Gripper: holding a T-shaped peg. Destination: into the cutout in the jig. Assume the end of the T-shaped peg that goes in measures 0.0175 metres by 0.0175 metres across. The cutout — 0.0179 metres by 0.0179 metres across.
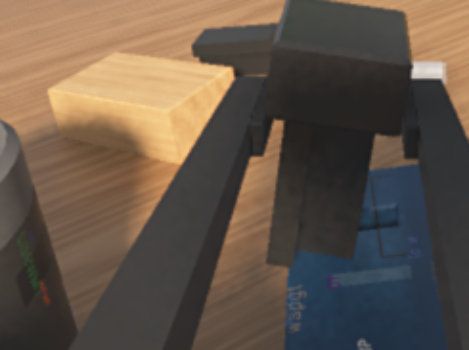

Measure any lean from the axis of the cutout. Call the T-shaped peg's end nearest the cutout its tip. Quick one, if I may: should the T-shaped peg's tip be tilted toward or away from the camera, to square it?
Toward
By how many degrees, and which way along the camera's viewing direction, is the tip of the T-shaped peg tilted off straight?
3.5° away from the camera
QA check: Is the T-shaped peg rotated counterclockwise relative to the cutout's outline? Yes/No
No
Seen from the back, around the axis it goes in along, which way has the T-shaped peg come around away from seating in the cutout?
Clockwise
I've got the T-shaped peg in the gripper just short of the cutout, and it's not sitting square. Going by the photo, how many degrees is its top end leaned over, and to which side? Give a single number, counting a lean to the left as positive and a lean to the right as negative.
-15.5°
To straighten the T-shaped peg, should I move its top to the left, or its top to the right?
Top to the left
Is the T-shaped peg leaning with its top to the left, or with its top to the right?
Top to the right
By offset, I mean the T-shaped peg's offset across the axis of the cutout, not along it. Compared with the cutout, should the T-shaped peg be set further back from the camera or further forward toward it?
Further back
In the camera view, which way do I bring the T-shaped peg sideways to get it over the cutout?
To the right
